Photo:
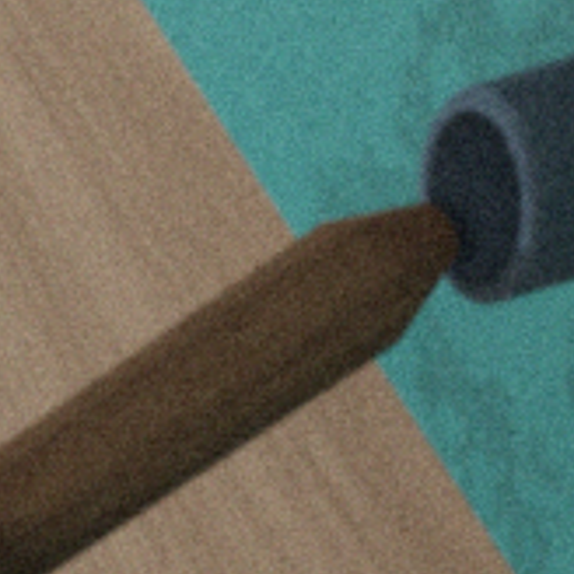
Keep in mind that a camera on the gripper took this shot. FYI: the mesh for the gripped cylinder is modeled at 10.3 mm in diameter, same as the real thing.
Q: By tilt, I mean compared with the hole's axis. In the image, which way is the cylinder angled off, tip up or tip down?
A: Tip up
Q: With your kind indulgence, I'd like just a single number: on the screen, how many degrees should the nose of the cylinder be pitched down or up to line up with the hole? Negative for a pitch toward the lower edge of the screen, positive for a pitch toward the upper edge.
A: -19°
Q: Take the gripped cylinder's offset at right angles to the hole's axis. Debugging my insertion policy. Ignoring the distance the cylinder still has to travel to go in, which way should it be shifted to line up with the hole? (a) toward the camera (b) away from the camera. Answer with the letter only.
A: a
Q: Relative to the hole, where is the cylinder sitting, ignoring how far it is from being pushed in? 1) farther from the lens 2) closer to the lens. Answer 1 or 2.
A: 1
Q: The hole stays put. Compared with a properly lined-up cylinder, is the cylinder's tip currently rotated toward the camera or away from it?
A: The tip is rotated 6° toward the camera.
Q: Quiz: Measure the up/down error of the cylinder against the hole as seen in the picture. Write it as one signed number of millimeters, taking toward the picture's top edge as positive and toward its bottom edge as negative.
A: -1.3 mm
